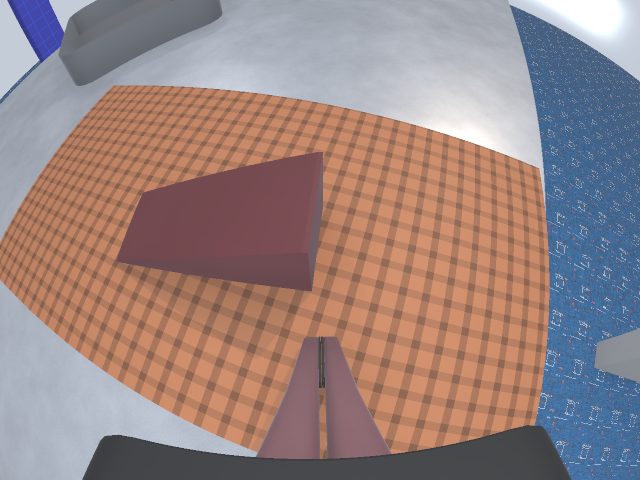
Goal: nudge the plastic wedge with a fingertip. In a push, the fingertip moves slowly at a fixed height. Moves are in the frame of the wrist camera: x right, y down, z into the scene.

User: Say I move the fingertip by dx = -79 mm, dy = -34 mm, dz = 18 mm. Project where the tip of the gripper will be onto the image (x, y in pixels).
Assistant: (172, 259)

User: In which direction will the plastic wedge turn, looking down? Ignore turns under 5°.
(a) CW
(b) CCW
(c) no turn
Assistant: a

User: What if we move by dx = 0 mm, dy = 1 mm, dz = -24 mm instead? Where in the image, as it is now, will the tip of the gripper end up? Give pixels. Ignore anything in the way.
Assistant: (321, 361)

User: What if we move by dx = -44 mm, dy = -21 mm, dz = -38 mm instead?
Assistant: (188, 310)

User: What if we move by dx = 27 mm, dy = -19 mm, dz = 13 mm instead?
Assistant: (377, 293)

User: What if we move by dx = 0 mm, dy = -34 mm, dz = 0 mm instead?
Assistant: (320, 264)
